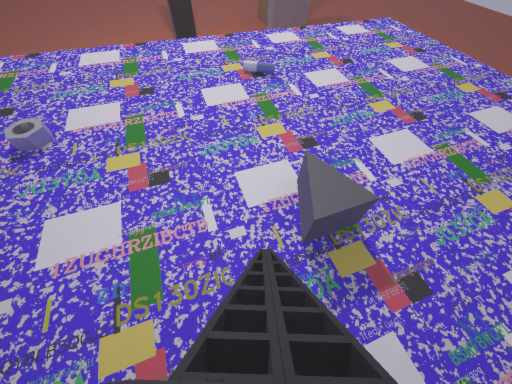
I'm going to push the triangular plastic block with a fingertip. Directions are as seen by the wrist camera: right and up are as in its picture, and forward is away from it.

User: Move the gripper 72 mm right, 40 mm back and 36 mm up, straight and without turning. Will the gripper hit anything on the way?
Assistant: No

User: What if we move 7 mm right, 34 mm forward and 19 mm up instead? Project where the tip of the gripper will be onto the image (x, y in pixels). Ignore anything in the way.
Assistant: (271, 219)

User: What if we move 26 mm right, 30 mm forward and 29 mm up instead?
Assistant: (294, 208)

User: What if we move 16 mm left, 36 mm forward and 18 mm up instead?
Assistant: (245, 220)

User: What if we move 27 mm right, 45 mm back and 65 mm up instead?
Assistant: (322, 148)

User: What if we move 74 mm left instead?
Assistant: (163, 251)
